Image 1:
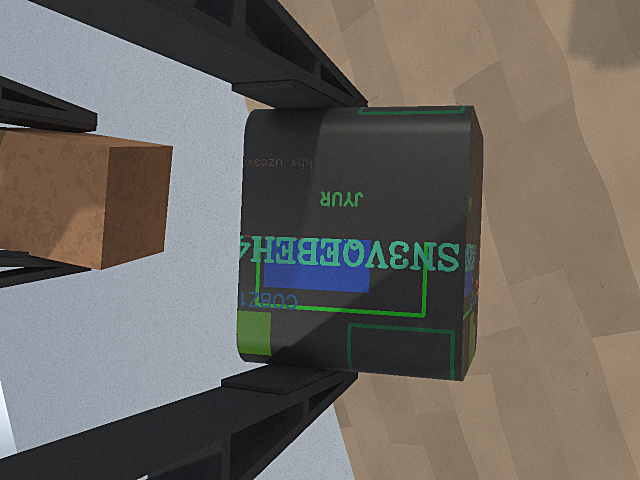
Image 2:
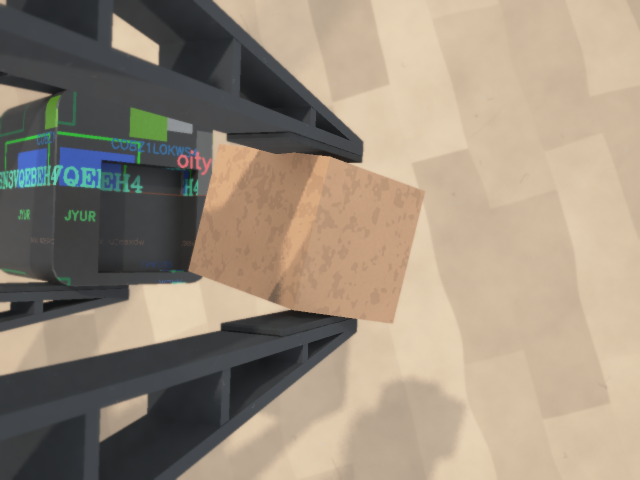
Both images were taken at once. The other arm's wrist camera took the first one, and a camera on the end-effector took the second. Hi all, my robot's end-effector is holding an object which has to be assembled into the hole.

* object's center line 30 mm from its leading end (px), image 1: (47, 187)
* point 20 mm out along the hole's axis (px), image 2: (186, 219)
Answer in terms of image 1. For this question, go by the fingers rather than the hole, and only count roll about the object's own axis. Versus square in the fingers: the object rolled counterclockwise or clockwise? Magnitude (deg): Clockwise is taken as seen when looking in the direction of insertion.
clockwise, 9 deg
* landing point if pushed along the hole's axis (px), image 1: (292, 207)
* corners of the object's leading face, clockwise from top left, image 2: (219, 143), (312, 174), (285, 287), (188, 271)
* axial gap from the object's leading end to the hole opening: 4.4 cm
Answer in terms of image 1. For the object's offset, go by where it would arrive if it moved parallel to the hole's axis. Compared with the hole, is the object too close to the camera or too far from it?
Too far
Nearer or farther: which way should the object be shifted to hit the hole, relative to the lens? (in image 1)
Nearer
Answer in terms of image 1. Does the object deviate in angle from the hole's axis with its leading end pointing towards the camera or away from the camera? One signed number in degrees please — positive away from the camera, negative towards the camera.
-1
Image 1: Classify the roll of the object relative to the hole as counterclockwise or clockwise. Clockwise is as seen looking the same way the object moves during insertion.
clockwise
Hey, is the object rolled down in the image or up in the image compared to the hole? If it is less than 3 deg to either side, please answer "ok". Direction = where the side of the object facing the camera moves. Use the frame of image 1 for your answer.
down
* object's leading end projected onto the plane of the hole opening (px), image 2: (165, 219)
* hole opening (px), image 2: (150, 218)
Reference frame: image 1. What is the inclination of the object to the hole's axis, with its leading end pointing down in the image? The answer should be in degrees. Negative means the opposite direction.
+8
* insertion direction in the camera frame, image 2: [-0.68, -0.03, 0.73]
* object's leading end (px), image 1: (139, 204)
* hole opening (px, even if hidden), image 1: (286, 206)
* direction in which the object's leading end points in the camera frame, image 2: [-0.67, -0.16, 0.73]
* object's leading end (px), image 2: (254, 219)
